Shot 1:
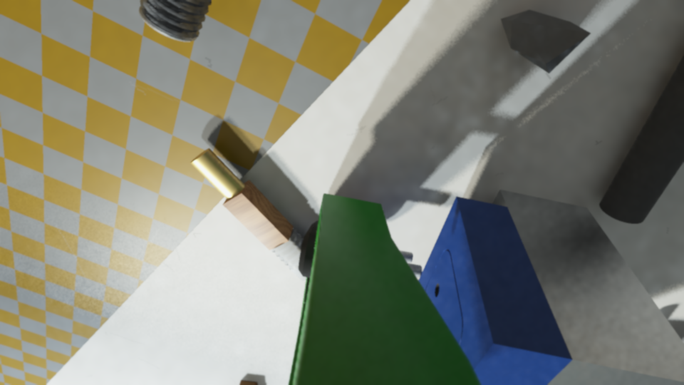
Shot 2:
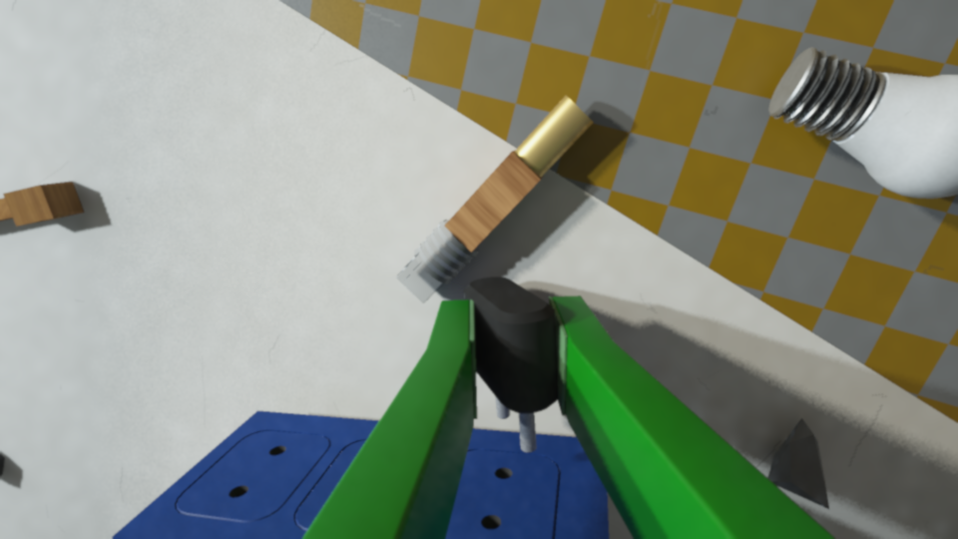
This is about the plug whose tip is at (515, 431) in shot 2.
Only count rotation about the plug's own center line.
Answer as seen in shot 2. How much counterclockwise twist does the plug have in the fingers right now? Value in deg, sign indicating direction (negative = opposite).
18.1

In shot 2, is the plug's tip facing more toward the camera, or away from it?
away

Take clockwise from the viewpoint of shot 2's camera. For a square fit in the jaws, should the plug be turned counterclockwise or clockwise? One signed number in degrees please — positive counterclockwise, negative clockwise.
-18.1
